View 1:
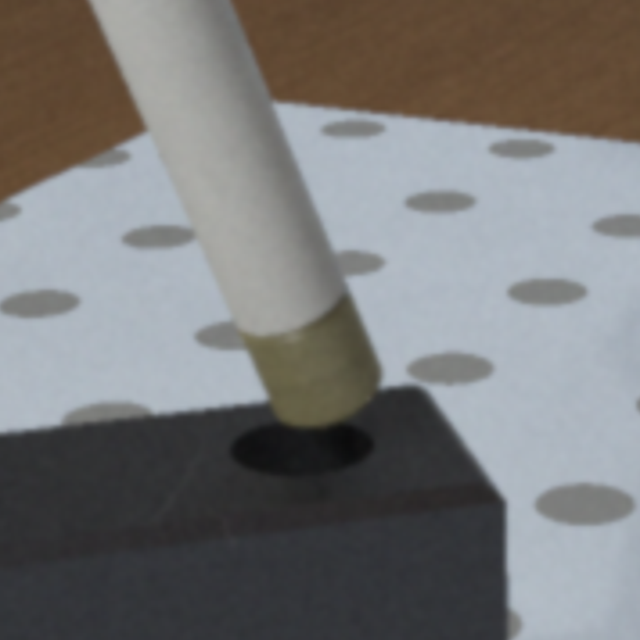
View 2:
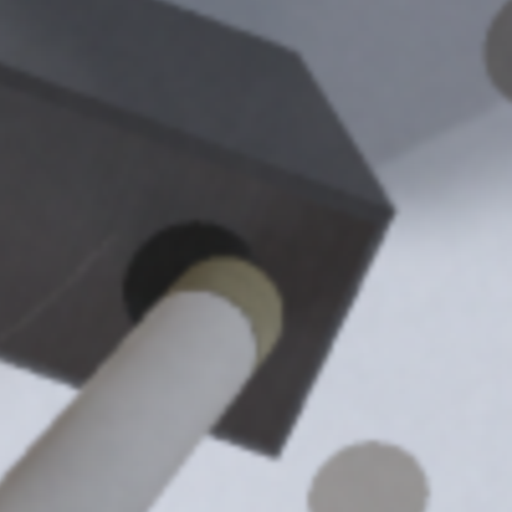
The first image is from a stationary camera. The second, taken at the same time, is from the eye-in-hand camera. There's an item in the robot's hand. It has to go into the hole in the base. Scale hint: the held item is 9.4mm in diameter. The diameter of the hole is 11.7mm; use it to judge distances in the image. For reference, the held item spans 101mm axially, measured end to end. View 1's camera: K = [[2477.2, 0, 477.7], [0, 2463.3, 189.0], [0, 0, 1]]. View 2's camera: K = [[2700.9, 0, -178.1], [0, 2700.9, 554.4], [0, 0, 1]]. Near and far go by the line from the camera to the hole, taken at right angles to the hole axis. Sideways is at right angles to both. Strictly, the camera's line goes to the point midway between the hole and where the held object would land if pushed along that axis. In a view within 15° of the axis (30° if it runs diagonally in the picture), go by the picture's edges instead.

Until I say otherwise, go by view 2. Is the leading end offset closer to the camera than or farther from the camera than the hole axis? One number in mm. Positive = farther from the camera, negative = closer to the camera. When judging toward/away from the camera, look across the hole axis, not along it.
1.5
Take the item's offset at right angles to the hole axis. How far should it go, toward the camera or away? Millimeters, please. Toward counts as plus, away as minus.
+1.5 mm
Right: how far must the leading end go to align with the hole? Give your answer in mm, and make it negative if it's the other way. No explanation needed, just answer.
-2.3
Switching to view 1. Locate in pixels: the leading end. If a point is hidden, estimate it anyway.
(332, 398)
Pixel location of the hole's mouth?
(302, 447)
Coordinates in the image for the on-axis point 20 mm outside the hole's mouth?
(293, 213)
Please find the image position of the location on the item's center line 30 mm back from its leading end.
(198, 88)
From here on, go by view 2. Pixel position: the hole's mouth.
(192, 288)
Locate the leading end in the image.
(229, 308)
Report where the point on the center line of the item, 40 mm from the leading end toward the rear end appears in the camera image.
(88, 480)
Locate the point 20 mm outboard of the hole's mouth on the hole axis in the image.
(221, 370)
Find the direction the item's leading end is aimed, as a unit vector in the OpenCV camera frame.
[0.38, -0.38, 0.85]
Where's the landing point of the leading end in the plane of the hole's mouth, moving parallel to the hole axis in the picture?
(224, 294)
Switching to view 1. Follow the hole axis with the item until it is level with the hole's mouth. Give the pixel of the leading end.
(333, 441)
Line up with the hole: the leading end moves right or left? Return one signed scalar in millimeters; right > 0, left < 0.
-2.6
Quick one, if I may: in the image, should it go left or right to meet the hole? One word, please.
left
